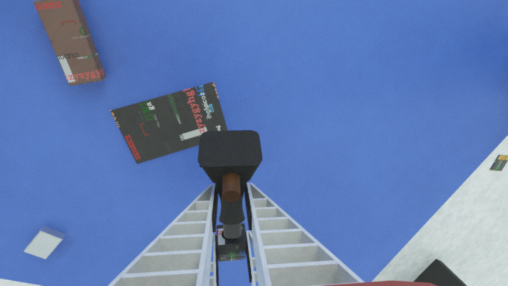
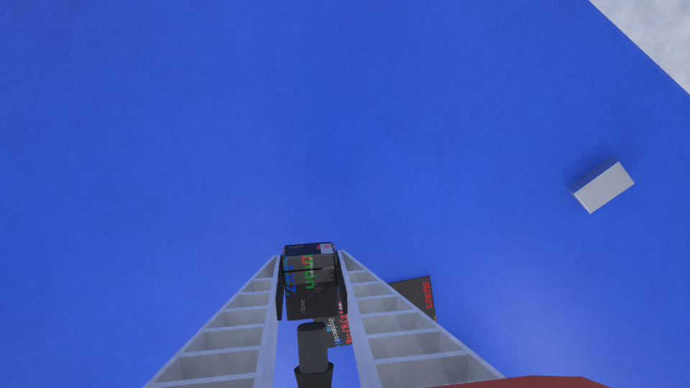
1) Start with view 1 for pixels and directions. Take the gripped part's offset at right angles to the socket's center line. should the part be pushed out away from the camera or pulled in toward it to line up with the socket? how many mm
pushed out away from the camera, 3.5 mm
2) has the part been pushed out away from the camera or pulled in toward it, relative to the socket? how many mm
pulled in toward the camera, 3.5 mm
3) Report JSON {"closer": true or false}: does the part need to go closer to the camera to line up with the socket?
{"closer": false}
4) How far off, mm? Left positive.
-0.9 mm
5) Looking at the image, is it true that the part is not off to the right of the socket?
No
